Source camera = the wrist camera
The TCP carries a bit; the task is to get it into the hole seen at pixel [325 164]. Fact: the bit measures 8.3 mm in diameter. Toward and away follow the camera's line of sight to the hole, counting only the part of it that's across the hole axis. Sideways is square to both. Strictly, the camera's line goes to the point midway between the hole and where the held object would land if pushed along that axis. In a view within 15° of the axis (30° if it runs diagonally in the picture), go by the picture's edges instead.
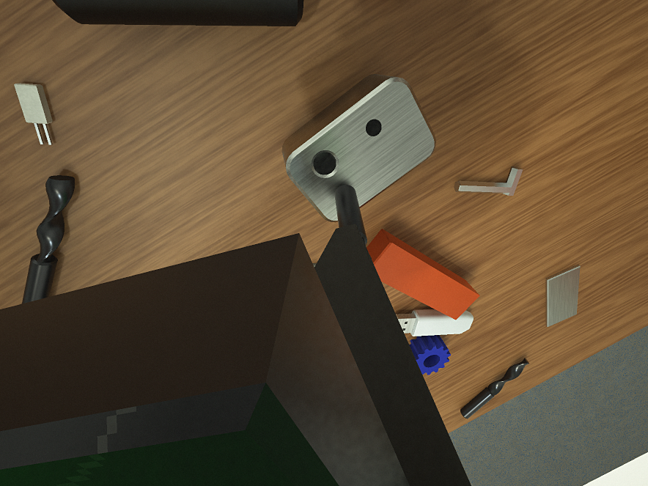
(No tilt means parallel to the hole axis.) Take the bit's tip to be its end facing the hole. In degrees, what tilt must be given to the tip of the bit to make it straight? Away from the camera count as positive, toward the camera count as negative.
+4°
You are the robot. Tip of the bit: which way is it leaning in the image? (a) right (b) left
a
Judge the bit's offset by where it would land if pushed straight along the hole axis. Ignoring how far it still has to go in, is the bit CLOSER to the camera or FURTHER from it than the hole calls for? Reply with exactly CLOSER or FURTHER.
FURTHER
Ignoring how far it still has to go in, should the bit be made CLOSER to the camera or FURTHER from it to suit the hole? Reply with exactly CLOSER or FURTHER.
CLOSER
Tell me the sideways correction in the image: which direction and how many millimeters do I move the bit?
Left, 0.6 mm
